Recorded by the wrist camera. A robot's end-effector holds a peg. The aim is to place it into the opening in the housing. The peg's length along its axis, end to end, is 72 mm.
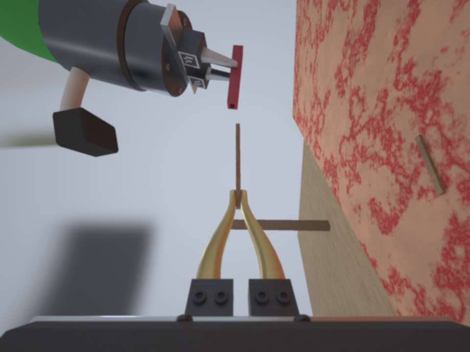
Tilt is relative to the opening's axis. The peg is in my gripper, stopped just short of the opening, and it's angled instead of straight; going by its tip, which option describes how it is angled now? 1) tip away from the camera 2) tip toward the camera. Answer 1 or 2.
1
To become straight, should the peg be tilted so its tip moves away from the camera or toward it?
It should be tilted so its tip moves toward the camera.
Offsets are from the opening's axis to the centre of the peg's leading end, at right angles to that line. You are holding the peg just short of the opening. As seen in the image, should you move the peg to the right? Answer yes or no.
No
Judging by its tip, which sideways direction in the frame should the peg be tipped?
Right
